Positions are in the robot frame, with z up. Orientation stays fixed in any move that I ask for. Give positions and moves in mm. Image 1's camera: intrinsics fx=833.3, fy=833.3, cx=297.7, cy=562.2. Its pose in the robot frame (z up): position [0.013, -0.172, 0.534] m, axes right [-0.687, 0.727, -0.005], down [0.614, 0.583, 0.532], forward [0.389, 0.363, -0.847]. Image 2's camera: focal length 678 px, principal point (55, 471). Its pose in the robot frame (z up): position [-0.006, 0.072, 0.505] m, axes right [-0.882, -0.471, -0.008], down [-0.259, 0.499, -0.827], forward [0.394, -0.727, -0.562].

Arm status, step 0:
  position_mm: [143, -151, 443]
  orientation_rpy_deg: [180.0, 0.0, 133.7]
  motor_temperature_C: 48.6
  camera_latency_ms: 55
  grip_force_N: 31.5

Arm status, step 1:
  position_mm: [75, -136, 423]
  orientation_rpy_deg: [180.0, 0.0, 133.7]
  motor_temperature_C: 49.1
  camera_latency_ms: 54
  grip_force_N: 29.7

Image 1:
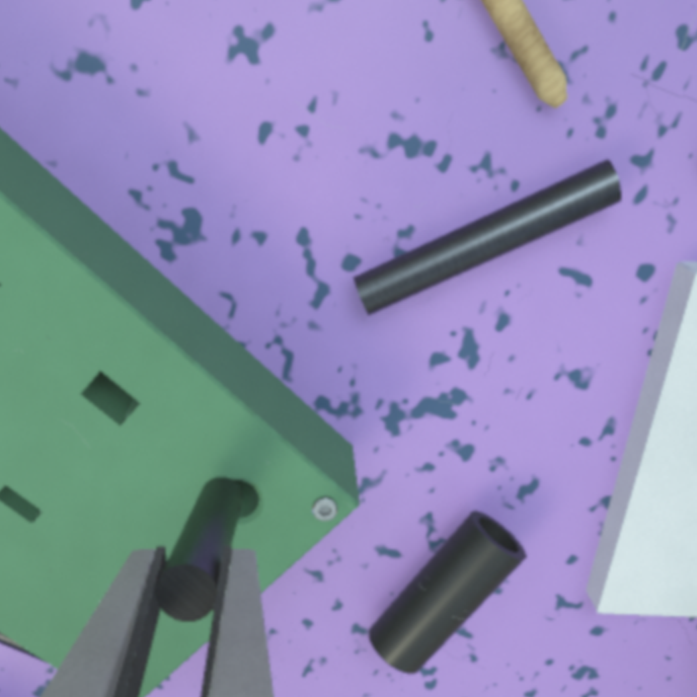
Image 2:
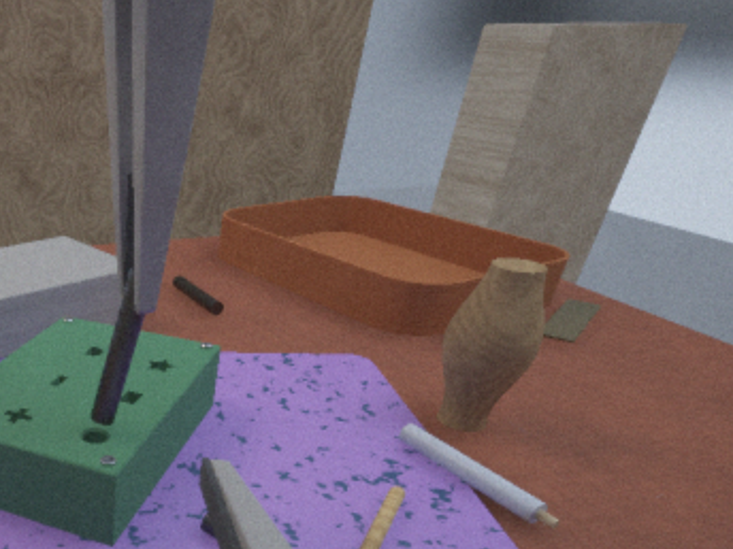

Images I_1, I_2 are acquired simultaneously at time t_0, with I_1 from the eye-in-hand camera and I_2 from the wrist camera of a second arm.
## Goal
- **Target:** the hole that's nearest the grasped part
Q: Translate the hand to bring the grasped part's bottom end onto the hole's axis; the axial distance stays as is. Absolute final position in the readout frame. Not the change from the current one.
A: [76, -132, 423]
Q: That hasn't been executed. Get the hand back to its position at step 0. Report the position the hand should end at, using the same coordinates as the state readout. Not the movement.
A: [143, -151, 443]
